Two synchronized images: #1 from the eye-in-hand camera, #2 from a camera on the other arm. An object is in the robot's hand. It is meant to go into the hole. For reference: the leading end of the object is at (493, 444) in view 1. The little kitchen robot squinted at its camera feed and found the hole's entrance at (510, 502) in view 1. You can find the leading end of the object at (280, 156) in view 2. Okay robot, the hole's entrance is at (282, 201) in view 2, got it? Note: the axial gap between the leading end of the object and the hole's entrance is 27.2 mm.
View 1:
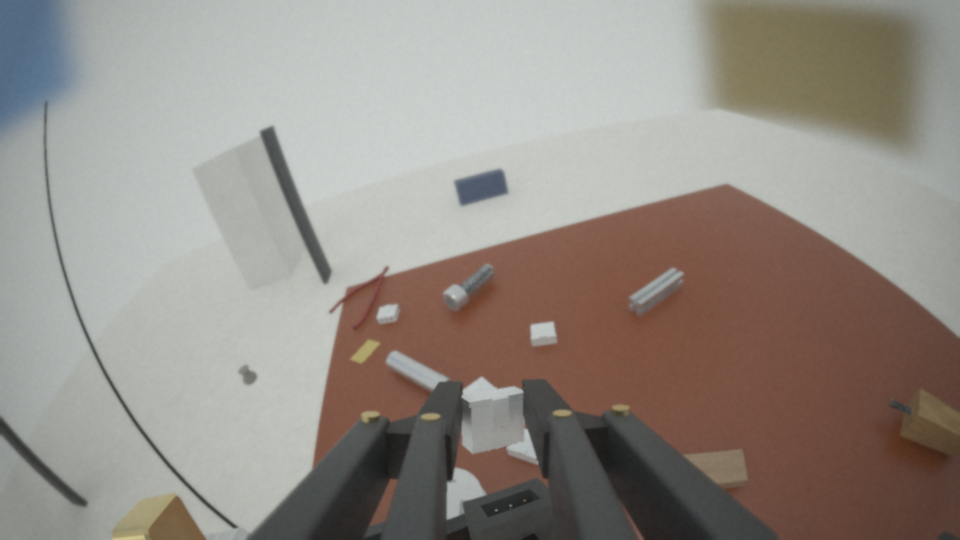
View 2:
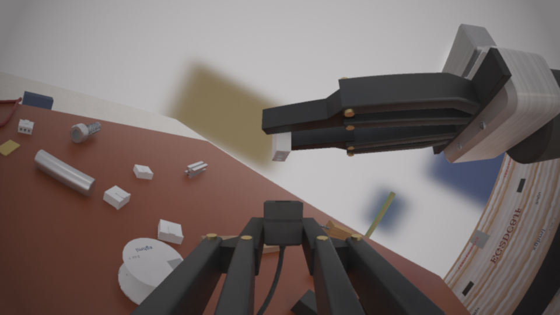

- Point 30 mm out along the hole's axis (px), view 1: (498, 437)
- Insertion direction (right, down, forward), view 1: [0.16, 0.99, 0.00]
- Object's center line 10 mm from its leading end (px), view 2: (281, 141)
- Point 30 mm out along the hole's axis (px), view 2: (283, 152)
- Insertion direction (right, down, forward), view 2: [-0.01, 0.99, -0.16]
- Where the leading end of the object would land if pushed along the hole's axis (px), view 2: (280, 201)
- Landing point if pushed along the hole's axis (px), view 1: (504, 502)

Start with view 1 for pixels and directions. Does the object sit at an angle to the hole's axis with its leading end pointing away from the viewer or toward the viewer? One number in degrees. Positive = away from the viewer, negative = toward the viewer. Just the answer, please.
-2

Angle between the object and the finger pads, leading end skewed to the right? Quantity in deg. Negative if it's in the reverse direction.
0

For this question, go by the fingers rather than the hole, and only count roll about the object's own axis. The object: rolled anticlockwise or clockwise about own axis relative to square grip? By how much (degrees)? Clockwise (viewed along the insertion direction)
27 degrees anticlockwise

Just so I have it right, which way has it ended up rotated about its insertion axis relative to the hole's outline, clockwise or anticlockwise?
Anticlockwise

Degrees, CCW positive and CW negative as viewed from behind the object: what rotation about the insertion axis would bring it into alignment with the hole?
-8°

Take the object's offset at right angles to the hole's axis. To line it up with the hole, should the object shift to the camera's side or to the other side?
the camera's side

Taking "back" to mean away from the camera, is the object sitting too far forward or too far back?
too far back

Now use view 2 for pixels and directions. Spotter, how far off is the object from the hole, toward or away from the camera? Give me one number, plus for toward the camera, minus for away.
+1.8 mm

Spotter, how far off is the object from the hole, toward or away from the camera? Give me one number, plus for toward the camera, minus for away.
+1.8 mm
